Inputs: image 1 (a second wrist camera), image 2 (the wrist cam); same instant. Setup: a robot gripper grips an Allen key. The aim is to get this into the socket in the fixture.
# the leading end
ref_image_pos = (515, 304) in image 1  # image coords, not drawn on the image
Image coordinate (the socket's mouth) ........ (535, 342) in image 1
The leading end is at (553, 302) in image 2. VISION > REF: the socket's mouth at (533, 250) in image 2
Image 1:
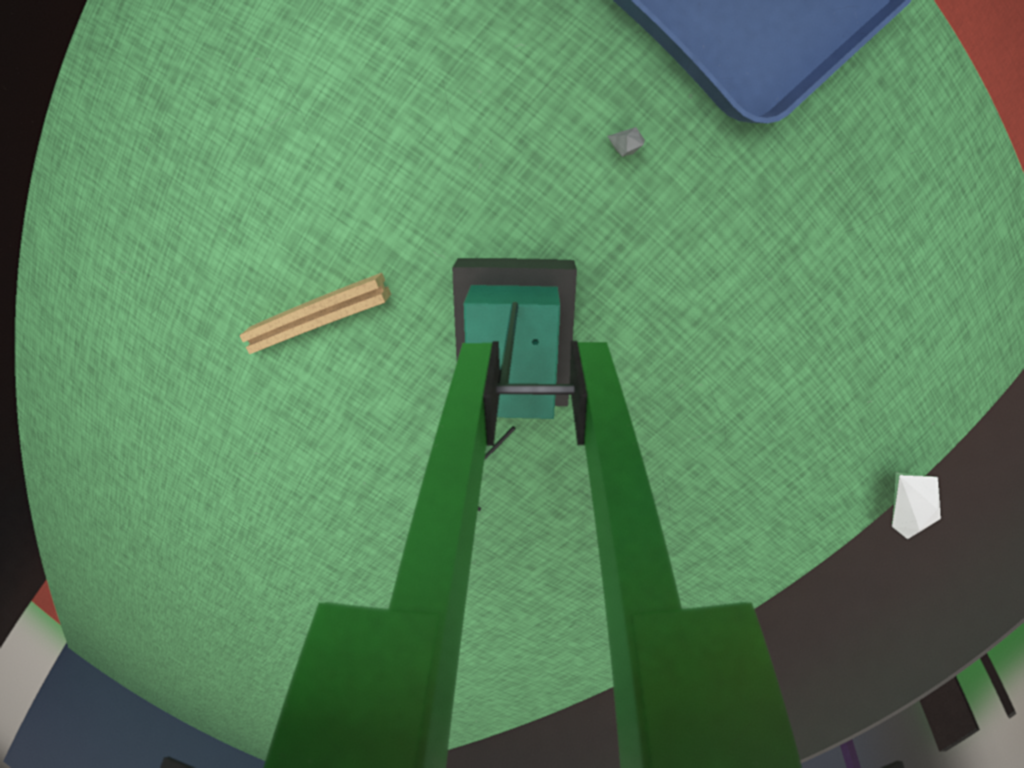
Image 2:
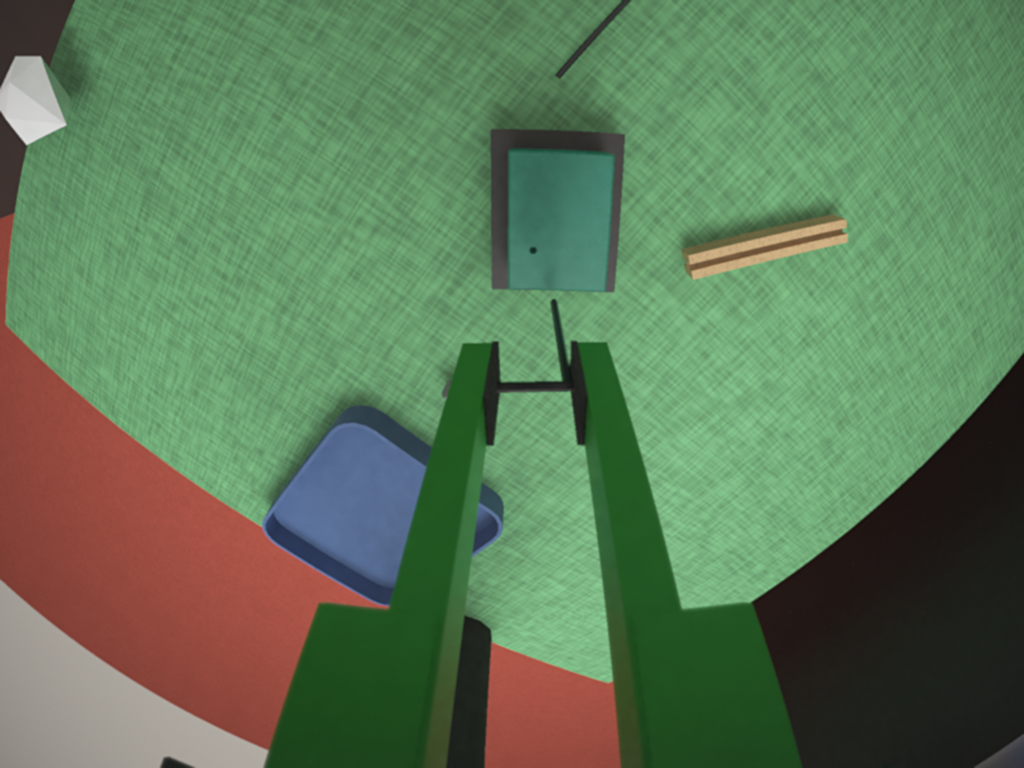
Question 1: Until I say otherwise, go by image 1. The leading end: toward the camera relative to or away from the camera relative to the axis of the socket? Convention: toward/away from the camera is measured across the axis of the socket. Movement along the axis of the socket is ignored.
toward
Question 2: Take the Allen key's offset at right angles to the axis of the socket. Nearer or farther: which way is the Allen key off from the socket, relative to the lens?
Nearer
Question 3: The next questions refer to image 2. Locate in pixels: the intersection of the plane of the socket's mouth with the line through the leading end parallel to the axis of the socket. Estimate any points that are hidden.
(553, 296)
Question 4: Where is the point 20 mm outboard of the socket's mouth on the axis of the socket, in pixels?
(533, 263)
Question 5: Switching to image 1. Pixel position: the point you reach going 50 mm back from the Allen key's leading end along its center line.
(506, 360)
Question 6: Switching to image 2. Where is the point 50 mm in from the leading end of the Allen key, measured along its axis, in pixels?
(563, 357)
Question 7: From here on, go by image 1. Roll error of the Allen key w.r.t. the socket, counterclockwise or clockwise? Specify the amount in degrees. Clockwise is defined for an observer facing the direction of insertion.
Unclear from this view: somewhere between 11 degrees clockwise and 21 degrees counterclockwise. A closer look or another angle would help.
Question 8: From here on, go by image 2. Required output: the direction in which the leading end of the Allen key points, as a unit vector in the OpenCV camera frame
[0.02, -0.50, 0.87]
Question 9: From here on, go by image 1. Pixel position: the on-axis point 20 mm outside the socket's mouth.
(535, 363)
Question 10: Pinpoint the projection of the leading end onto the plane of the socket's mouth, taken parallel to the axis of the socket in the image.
(515, 299)
